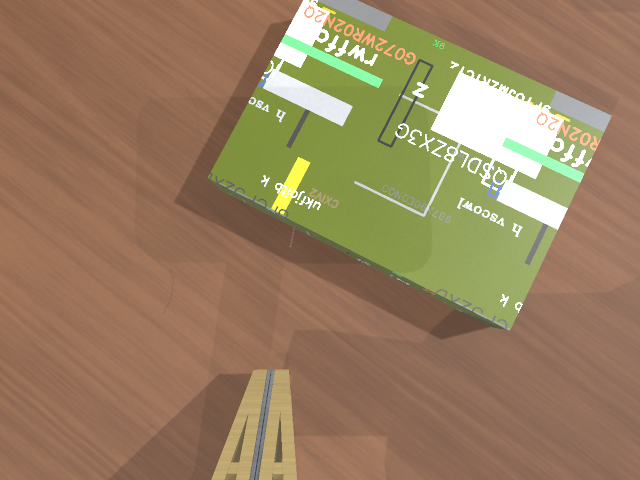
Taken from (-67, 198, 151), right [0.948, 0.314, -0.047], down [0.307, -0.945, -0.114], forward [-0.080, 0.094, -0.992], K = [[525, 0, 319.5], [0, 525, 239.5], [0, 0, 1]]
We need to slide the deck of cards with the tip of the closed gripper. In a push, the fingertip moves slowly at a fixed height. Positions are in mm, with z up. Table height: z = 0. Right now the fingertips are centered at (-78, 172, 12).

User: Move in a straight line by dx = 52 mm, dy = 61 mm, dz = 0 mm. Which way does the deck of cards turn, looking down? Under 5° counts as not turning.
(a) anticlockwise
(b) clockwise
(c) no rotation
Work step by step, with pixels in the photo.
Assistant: The push goes from (272, 383) to (535, 225).
In the photo, it goes mostly right.
The center of mass is at (403, 156).
The push's line passes below the center of mass.
Pushing right, below the center of mass, turns it counterclockwise.
Answer: a

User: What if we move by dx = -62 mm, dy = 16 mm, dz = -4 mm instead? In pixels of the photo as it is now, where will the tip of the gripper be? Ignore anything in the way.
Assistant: (87, 252)

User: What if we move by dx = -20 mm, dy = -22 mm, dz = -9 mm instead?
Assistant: (181, 433)
